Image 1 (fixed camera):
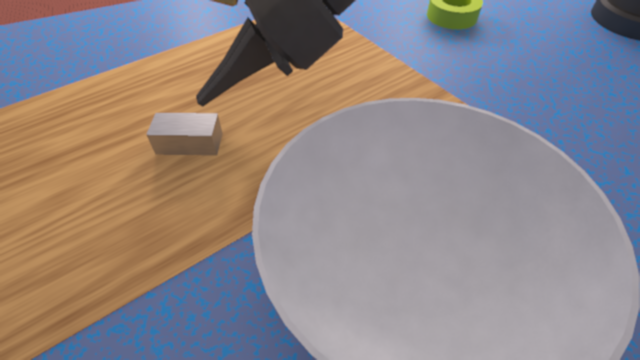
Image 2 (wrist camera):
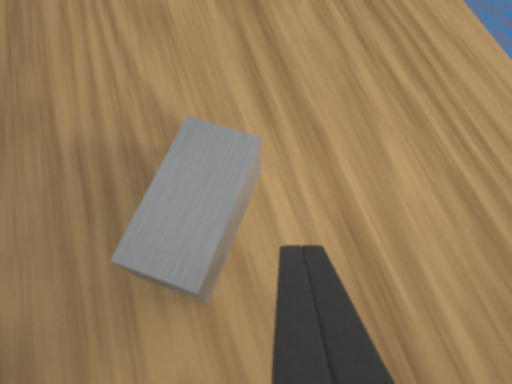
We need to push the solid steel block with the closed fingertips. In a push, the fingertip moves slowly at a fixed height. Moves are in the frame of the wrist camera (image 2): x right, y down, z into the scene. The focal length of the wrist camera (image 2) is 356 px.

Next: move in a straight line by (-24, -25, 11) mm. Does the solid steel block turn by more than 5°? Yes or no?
Yes

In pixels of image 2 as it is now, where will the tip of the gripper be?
(216, 163)

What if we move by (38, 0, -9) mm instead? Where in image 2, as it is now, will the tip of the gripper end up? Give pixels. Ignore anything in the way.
(456, 255)

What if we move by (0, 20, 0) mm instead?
(300, 325)

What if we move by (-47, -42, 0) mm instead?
(128, 98)
